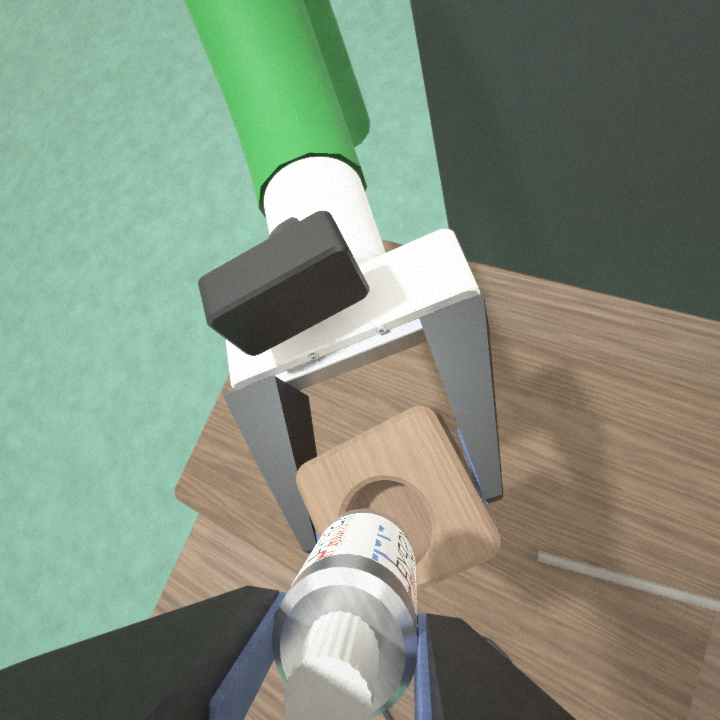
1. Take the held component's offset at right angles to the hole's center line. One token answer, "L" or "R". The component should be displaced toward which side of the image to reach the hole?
L

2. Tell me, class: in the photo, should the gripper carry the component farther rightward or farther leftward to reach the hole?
It should carry it farther leftward.

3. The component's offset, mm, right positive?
4.5 mm

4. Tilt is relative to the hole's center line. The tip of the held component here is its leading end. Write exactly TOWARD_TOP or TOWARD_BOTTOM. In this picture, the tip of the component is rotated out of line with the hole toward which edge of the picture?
TOWARD_TOP

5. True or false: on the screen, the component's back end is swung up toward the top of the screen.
False

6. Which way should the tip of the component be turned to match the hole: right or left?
Right

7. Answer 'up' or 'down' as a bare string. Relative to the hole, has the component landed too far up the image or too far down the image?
up
